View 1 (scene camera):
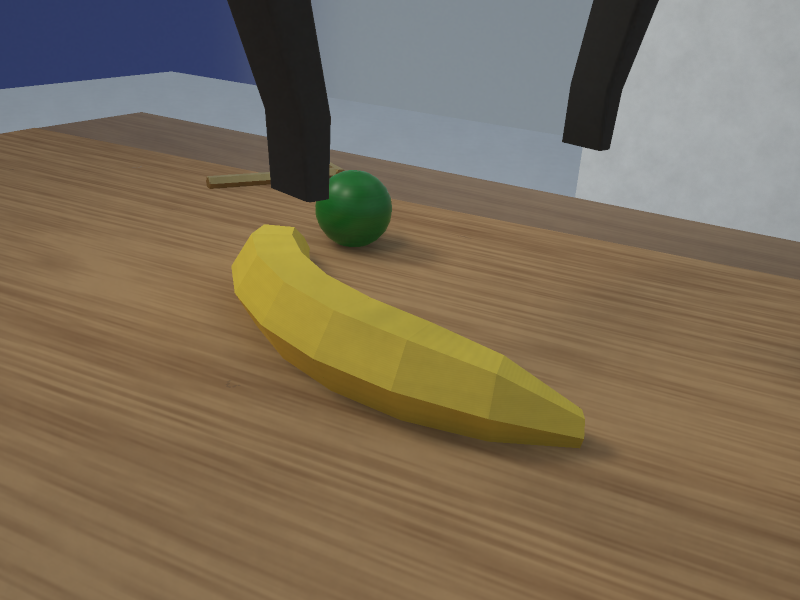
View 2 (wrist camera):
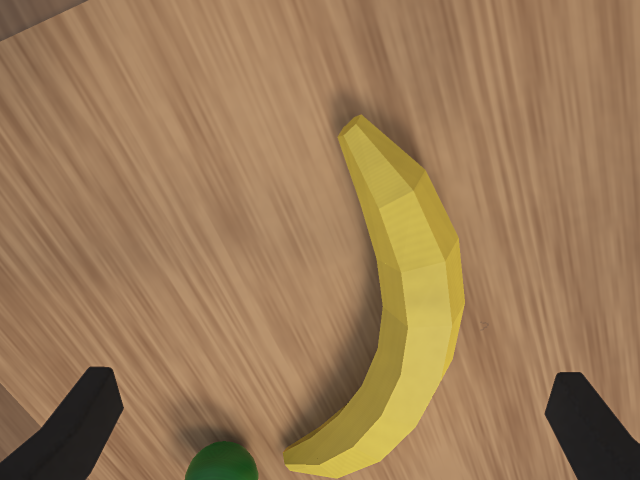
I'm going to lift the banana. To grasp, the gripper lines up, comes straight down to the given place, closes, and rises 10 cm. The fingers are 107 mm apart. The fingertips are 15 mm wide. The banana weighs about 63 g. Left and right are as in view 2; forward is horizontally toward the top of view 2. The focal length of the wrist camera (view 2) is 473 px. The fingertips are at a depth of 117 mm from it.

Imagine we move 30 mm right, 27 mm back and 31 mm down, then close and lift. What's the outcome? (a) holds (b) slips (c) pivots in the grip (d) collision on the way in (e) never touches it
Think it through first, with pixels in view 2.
Open fingertips: (260, 382) and (585, 386)
Their height above the table: 30 mm
Way in: clear.
Between the pads: nothing. They close 6 mm short of it.
Answer: e
